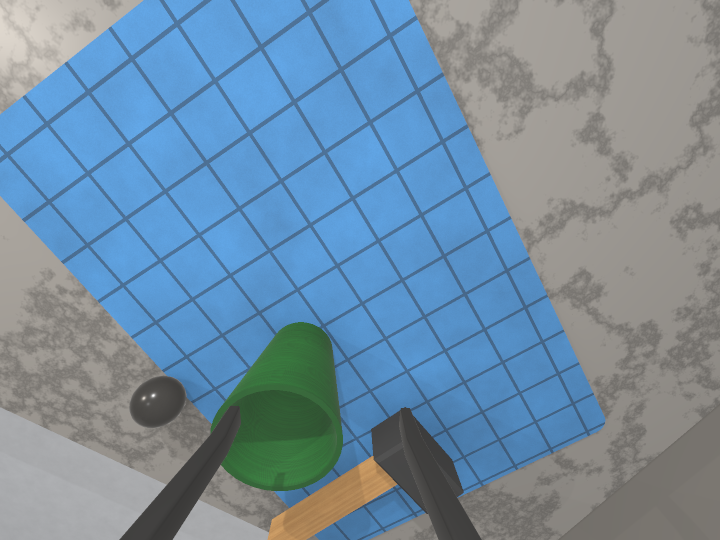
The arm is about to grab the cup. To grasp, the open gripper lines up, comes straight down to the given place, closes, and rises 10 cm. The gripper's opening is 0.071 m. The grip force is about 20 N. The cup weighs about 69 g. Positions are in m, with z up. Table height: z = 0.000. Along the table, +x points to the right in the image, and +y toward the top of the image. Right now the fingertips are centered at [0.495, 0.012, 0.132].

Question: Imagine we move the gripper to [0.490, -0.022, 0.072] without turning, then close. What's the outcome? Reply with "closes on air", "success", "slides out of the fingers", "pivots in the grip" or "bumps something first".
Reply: success

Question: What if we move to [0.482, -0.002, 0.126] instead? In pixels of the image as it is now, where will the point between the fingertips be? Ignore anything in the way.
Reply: [294, 434]

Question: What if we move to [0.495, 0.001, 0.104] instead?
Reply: [326, 395]
